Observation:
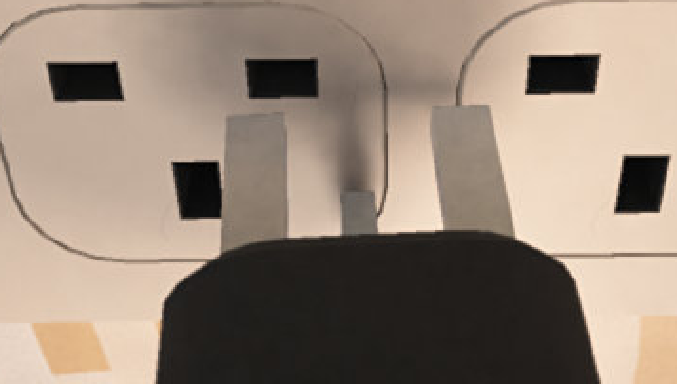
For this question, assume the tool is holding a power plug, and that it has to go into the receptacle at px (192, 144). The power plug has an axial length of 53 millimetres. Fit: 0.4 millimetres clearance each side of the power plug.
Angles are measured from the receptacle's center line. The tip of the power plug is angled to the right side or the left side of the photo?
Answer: It is angled to the left side.
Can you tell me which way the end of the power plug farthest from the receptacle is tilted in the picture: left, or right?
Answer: Right
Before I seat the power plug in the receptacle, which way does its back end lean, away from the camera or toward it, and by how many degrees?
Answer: Away from the camera, by 10 degrees.
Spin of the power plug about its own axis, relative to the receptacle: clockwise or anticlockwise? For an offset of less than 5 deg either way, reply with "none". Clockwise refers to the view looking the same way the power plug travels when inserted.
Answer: none
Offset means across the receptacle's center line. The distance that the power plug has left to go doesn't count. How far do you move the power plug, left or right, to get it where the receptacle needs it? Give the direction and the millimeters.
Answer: 19.3 mm left
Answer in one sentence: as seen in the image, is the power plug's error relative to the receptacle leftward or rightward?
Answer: Its error is rightward.
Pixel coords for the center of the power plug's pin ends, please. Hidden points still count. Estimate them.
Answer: (357, 170)
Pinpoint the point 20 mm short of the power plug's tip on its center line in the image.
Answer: (369, 337)
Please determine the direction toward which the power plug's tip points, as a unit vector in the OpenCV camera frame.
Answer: [-0.06, -0.65, 0.76]
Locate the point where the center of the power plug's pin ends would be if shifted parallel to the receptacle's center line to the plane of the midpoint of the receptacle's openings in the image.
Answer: (357, 157)
